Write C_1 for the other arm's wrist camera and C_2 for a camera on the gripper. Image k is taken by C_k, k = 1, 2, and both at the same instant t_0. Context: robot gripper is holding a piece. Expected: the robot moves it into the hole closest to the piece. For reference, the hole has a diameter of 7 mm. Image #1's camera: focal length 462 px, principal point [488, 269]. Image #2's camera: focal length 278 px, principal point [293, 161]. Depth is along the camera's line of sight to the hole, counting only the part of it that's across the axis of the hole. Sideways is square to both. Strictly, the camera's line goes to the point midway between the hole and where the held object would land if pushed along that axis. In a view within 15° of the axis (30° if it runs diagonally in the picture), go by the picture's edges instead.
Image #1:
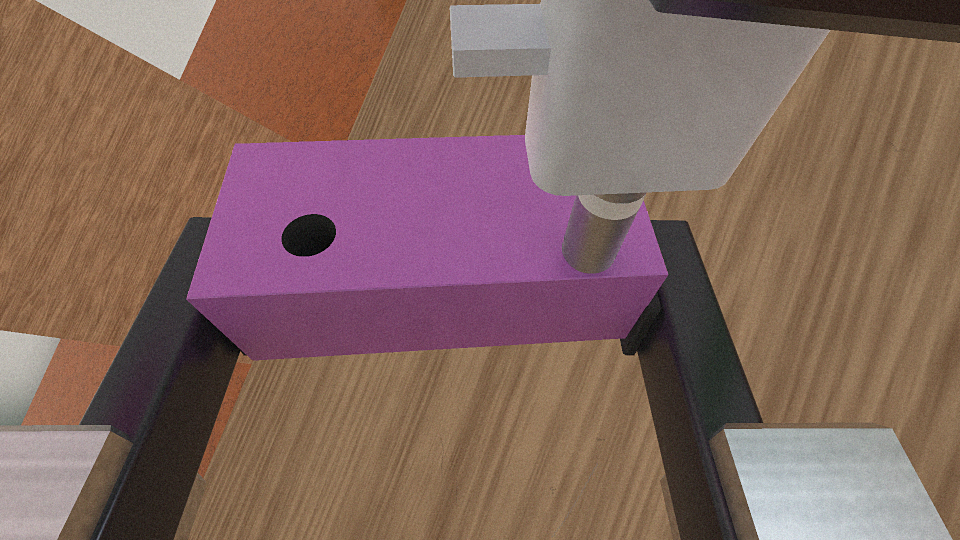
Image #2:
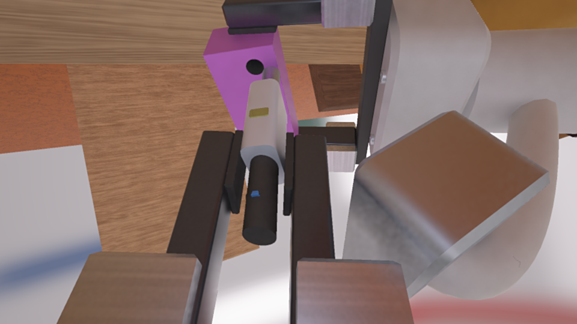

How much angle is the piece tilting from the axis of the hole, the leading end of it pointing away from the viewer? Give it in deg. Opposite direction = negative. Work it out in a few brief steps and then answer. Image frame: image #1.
If it were straight, the piece would be seen about 37° from end-on
It's seen about 36° from end-on
Its tail end leans 37 - 36 = 1° toward the viewer, so its leading end points away from the viewer
=> 1
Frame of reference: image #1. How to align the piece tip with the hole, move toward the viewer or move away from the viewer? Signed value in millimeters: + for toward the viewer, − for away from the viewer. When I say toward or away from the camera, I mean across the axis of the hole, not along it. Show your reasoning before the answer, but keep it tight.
Image #1: leading end at [588, 251], hole at [595, 222]
Image #2: leading end at [271, 73], hole at [255, 67]
Let g be the gap along the axis, d the offset away from image #1's camera, and s the offset to the right in image #1
s ≈ 0.4 mm
In image #1 it looks -3.7 mm out along the axis: 0.65 g + 0.76 d = -3.7
In image #2 it looks 6.5 mm across the axis (right is positive): -1.0 d + 0.03 s = 6.5
Solving: g = 1.9 mm, d = -6.5 mm
=> -6.5
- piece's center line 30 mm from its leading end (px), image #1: [676, 15]
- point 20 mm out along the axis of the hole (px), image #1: [639, 96]
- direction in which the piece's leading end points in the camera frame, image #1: [-0.02, 0.52, 0.86]
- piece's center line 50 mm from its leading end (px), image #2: [263, 181]
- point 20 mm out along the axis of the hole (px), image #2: [248, 101]
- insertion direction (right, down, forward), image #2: [0.02, -0.78, 0.62]
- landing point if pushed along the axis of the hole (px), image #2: [271, 70]
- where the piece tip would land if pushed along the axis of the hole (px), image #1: [585, 259]
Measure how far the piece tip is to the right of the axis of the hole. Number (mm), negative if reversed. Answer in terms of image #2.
6.5
